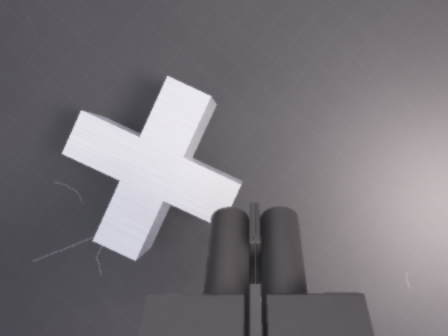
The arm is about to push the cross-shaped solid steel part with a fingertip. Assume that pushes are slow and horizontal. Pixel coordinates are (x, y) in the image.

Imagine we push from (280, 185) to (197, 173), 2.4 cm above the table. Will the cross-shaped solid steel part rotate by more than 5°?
No

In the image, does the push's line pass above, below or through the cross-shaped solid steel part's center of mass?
Through it

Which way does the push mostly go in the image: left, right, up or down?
left
